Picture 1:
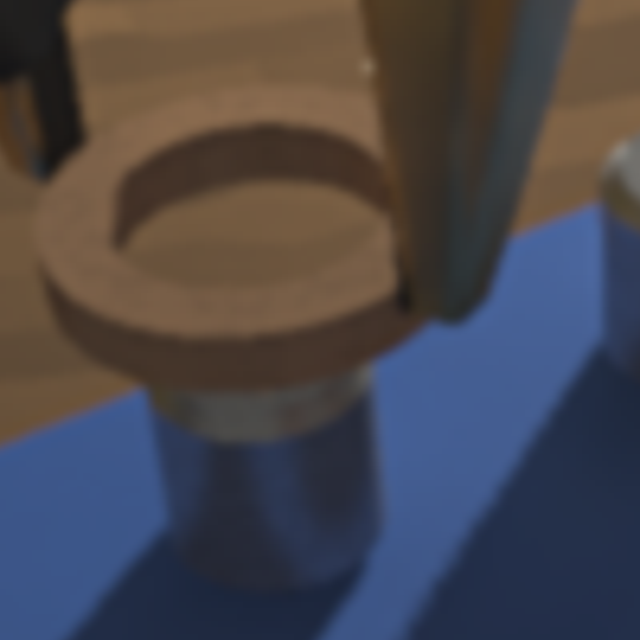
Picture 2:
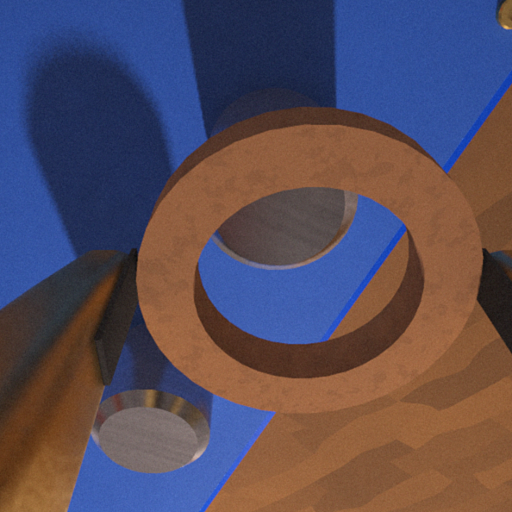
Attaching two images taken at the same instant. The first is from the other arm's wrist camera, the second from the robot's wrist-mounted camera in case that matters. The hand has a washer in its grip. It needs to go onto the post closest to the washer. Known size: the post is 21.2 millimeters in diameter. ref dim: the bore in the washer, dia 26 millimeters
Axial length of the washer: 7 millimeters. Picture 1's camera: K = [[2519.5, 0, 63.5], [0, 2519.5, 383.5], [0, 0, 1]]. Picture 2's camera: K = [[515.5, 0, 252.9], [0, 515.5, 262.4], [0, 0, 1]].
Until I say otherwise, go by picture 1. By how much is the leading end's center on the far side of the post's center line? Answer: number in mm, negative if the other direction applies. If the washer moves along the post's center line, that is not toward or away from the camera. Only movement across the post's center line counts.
5.5

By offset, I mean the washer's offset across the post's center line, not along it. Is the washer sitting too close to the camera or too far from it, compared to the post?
Too far
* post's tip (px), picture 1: [256, 349]
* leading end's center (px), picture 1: [254, 262]
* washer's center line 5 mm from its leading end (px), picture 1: [248, 218]
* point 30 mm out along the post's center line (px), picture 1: [221, 70]
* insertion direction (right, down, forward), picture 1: [0.15, 0.77, 0.62]
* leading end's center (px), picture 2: [303, 263]
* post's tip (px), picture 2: [278, 208]
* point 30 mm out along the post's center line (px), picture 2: [294, 372]
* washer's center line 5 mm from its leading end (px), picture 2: [306, 285]
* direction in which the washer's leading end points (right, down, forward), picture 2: [-0.01, -0.52, 0.85]
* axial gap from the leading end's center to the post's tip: 5.8 mm
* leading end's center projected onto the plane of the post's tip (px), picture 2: [299, 240]
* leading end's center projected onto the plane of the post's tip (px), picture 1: [260, 312]
